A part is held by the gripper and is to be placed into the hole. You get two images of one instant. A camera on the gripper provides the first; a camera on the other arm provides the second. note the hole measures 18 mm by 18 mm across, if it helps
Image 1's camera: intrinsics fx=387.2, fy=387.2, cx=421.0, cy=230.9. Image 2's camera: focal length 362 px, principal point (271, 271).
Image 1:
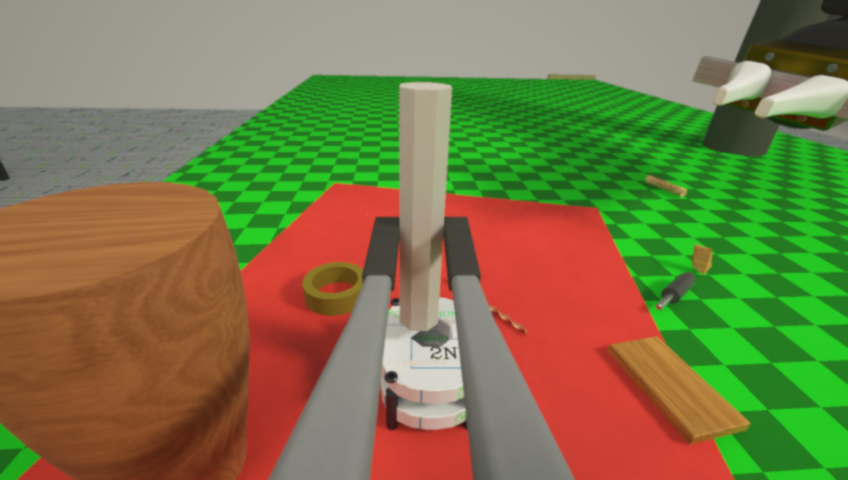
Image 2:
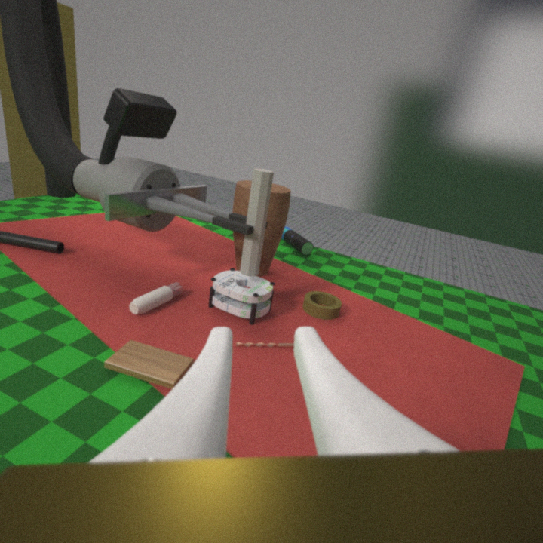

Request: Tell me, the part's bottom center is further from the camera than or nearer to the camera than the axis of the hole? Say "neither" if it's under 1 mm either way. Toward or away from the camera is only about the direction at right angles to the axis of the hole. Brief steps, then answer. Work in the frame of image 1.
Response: Image 1: bottom at (418, 317), hole at (430, 330)
Image 2: bottom at (249, 272), hole at (246, 283)
Let g be the gap along the axis, d the offset away from image 1's camera, and s the offset to the right in image 1
s ≈ -5.4 mm
In image 1 it looks 5.2 mm out along the axis: 0.73 g + 0.68 d + 0.01 s = 5.2
In image 2 it looks 10.4 mm out along the axis: 0.91 g - 0.22 d - 0.36 s = 10.4
Solving: g = 8.9 mm, d = -1.8 mm
Answer: nearer
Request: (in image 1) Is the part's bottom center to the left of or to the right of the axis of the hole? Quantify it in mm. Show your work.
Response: Bottom at (418, 317), hole at (430, 330)
Gap along the axis ≈ 8.9 mm
Pushed straight in, it lands at (418, 333)
Its miss has a component of 12.2 px to the left
Scale that way ≈ 2.24 px/mm
Offset = 12.2 / 2.24 = 5.4 mm
Answer: 5.4 mm left
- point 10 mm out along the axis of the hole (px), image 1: (431, 313)
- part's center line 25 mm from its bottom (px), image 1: (420, 269)
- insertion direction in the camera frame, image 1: [-0.03, 0.88, 0.48]
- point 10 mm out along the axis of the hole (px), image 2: (247, 273)
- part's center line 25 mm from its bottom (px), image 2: (252, 247)
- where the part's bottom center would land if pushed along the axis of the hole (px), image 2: (248, 281)
